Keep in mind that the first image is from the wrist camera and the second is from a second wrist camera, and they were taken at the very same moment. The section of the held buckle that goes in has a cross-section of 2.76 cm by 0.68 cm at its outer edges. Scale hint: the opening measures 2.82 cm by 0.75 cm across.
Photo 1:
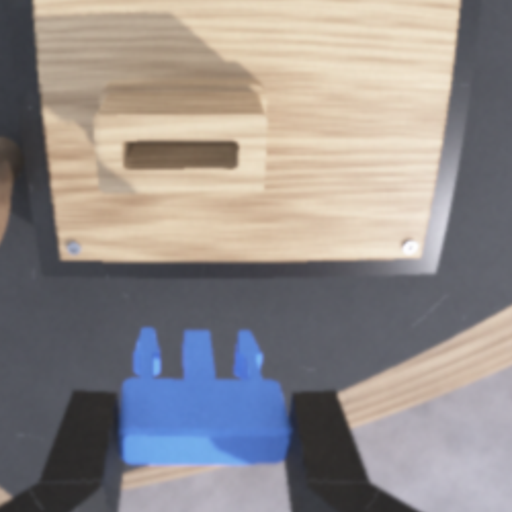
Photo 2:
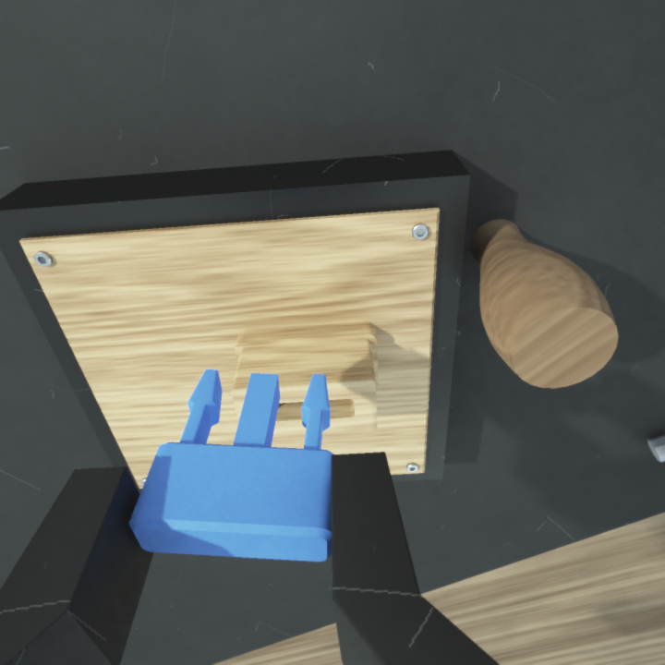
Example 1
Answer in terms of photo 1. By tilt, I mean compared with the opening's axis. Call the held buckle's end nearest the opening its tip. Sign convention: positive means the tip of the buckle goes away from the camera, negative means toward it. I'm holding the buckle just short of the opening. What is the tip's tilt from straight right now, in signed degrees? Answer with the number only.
5
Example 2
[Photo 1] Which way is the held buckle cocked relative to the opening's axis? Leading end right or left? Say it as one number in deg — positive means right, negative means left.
-4
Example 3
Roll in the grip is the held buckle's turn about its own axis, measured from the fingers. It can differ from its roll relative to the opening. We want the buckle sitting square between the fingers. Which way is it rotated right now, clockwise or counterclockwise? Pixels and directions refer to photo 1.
Right now it's rotated clockwise, by 5°.
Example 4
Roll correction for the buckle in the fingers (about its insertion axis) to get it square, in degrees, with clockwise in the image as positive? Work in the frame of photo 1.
-5°
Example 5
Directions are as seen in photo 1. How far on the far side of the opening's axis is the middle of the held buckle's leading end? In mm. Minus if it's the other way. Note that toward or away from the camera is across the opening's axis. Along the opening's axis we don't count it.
35
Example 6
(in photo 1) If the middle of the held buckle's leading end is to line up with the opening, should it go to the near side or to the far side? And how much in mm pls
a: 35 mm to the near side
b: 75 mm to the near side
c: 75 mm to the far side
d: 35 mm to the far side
a
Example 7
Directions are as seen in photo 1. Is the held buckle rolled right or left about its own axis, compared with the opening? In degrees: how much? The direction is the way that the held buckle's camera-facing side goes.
Right, 5°
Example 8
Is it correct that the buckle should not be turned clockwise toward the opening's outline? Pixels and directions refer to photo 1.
Yes
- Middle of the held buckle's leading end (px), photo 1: (195, 341)
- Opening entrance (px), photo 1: (180, 155)
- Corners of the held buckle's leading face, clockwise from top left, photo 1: (141, 327), (250, 330), (247, 353), (141, 351)
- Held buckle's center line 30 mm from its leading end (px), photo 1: (204, 434)
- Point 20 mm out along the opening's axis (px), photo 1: (176, 191)
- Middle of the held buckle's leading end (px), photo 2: (266, 383)
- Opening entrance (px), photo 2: (306, 410)
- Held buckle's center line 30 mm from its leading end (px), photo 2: (237, 518)
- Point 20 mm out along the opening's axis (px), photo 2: (303, 465)
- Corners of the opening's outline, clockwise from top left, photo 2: (256, 404), (353, 398), (354, 416), (260, 422)
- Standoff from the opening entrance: 27 mm
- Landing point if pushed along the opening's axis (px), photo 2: (276, 312)
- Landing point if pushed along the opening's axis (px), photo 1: (197, 276)
